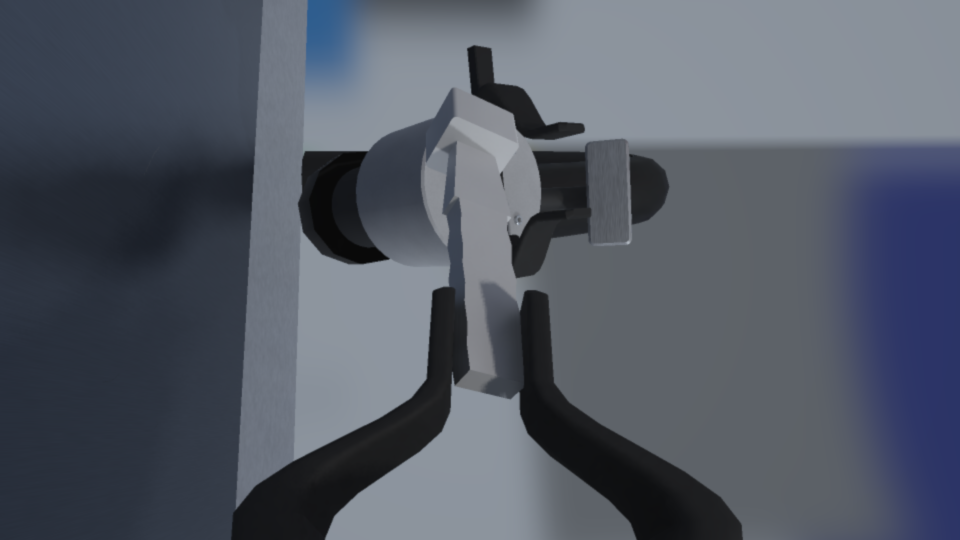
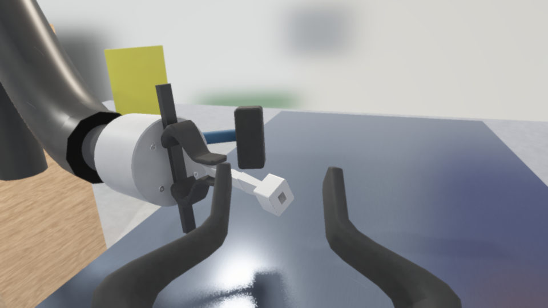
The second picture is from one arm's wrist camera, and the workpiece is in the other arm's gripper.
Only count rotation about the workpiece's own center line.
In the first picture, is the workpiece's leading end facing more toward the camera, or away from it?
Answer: Away

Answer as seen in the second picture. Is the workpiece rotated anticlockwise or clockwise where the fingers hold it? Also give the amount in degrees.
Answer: Anticlockwise, 26°
